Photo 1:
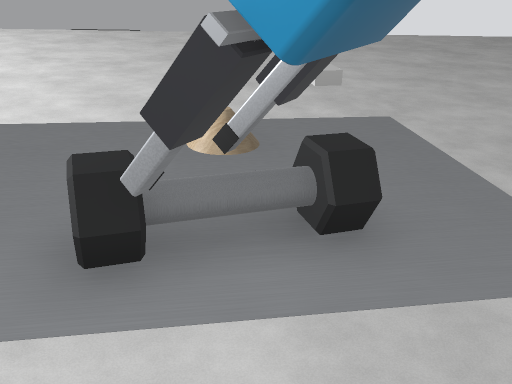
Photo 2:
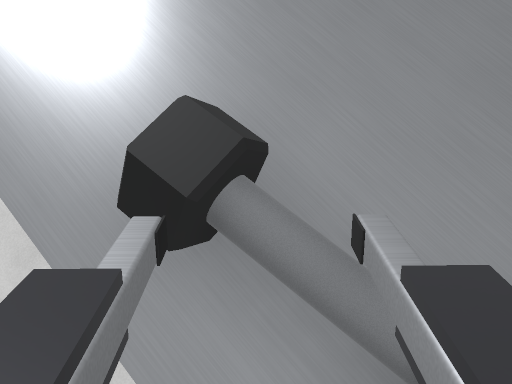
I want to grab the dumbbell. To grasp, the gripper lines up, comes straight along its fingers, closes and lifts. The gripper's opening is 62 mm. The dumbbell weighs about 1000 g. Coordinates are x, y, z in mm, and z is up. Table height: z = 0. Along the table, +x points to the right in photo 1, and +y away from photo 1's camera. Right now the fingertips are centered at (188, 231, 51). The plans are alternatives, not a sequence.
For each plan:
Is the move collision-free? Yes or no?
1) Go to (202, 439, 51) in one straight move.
Yes
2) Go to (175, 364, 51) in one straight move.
No
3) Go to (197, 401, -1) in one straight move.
No
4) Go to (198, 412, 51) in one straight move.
Yes
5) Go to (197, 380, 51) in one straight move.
Yes
